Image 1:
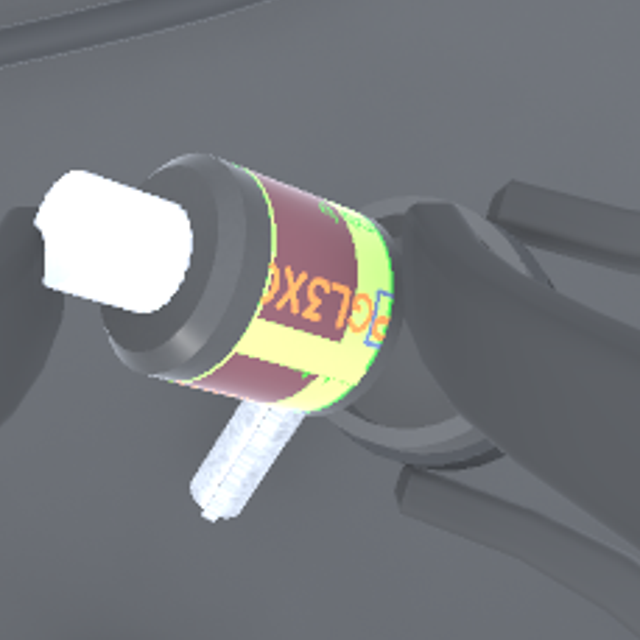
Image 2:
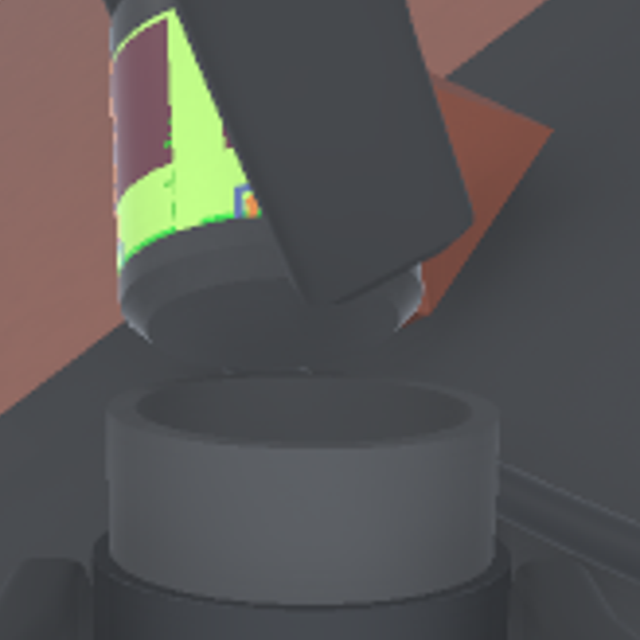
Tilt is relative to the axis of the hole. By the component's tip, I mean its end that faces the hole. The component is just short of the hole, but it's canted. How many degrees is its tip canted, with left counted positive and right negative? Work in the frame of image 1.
-29°

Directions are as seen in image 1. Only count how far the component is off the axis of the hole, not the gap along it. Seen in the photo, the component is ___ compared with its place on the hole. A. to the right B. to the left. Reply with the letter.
B

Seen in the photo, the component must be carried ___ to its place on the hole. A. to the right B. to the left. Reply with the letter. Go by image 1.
A

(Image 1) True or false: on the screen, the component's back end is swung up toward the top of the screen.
True

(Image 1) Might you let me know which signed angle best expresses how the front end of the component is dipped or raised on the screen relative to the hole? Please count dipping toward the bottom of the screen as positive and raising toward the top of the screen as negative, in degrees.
+7°

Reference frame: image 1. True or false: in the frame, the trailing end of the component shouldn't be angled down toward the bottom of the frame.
False
